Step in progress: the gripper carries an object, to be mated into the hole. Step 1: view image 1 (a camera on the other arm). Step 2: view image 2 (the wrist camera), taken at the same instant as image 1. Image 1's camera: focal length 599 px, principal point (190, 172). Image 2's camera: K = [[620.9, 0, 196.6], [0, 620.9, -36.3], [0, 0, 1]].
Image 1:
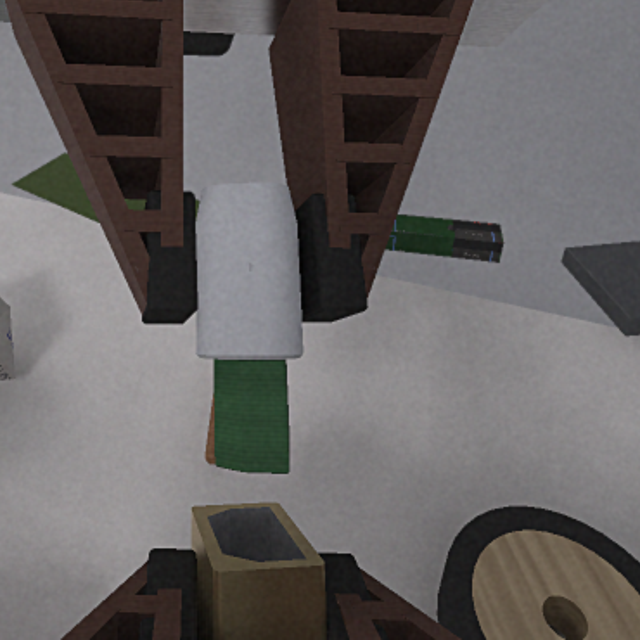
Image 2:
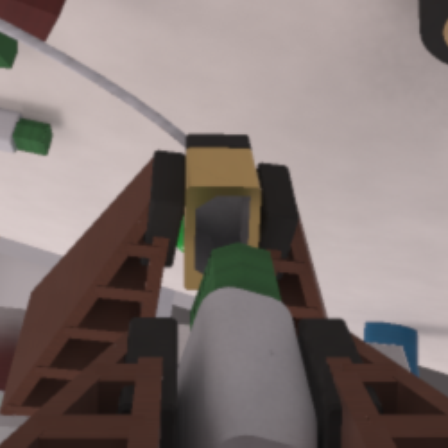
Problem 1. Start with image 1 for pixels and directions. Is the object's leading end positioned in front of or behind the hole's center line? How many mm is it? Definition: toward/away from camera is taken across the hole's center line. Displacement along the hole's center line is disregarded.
In front, 2 mm
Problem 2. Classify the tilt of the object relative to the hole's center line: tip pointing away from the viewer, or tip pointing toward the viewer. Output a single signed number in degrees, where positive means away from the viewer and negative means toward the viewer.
-3
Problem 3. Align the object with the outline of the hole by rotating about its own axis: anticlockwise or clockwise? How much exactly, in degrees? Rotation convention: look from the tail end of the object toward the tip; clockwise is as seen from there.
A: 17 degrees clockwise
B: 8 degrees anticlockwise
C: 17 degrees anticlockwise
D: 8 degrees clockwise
C
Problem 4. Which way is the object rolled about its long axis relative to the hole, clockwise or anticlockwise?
Clockwise
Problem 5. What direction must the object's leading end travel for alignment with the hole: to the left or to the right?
Left
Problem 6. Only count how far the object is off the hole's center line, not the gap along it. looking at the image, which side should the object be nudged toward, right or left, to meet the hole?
left
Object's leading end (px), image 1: (254, 457)
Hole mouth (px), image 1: (250, 532)
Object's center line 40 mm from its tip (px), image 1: (247, 201)
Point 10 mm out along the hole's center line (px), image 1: (249, 462)
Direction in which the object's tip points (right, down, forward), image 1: [0.01, 0.97, -0.24]
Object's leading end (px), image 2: (227, 287)
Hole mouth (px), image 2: (221, 239)
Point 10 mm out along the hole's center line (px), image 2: (224, 272)
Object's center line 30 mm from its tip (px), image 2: (242, 426)
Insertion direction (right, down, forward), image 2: [-0.02, -0.20, 0.98]
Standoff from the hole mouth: 11 mm
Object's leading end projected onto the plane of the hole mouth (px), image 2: (223, 249)
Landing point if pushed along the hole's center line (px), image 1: (256, 538)
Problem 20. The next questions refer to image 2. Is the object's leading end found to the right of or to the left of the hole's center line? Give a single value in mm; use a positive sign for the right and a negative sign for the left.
0
